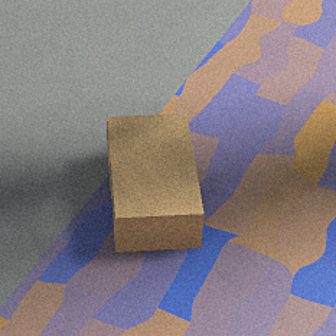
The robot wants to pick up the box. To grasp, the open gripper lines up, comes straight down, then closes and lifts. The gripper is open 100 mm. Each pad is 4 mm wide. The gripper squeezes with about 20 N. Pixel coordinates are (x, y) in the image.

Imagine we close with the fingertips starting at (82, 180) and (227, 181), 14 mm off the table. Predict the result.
It's held firmly, and lifts cleanly.
